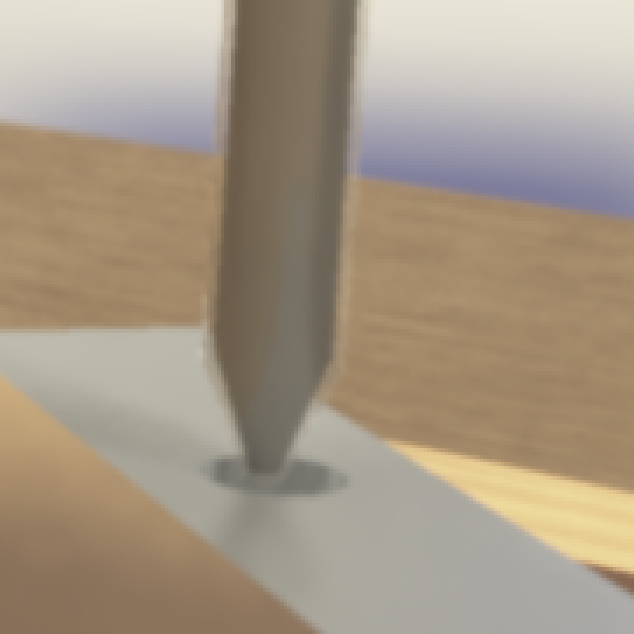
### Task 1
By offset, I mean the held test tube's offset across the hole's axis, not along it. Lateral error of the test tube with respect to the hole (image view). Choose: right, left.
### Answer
Left

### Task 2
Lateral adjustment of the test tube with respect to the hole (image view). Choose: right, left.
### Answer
Right

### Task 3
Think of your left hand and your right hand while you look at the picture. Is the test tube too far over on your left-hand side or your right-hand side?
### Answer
It's too far over on the left-hand side.

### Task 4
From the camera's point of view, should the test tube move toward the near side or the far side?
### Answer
Toward the far side.

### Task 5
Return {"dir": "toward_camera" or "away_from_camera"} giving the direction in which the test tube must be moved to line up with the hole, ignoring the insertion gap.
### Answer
{"dir": "away_from_camera"}

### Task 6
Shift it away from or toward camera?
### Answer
Away
